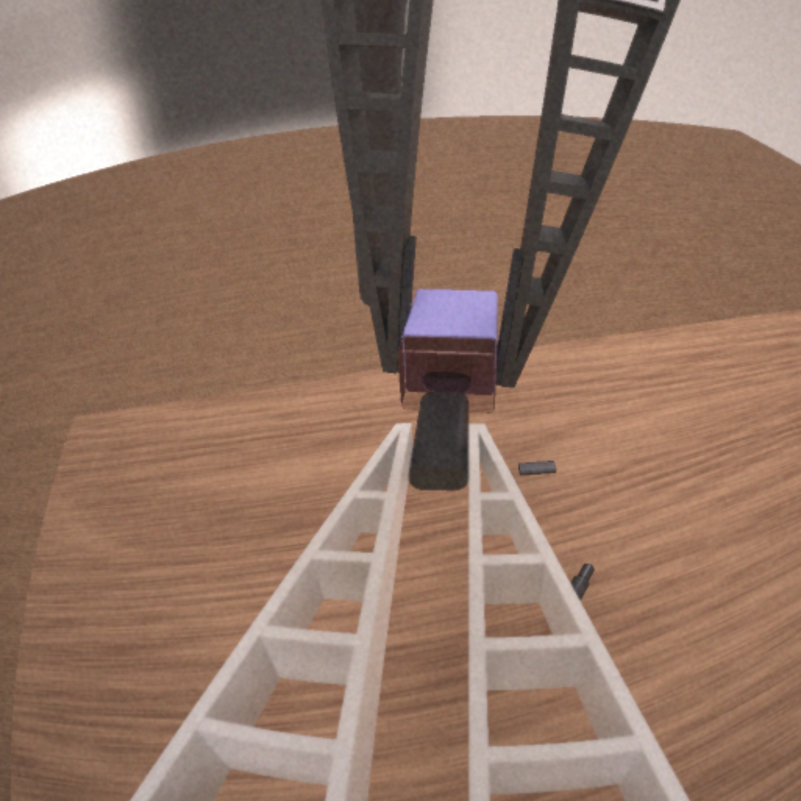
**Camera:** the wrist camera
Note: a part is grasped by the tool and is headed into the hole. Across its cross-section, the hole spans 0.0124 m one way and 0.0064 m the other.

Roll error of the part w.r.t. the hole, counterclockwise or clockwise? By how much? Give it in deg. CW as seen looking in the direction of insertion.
Counterclockwise, 1 deg

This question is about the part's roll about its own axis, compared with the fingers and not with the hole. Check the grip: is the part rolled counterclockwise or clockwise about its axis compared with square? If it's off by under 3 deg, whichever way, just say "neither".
neither

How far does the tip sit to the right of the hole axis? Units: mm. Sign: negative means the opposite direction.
0.0

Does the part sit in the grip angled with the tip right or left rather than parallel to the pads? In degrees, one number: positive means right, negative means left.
0

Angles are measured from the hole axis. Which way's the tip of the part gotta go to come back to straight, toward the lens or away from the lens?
Toward

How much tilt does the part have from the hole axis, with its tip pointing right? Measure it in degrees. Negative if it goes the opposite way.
-2

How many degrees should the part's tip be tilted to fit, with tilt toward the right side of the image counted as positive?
2°

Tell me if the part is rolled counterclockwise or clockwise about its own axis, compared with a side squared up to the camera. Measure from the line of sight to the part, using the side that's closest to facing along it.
Counterclockwise

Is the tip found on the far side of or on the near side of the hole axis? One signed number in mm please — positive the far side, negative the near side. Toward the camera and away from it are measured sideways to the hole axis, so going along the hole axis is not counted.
0.1

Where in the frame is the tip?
(444, 402)

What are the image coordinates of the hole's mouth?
(447, 383)

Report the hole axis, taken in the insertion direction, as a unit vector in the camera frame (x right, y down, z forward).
[0.05, -0.56, 0.83]

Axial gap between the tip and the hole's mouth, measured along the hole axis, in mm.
7.8 mm

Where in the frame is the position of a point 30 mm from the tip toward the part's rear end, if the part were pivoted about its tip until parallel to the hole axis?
(432, 493)

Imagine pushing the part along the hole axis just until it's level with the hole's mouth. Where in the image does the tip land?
(447, 383)

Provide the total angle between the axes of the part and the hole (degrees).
9 deg
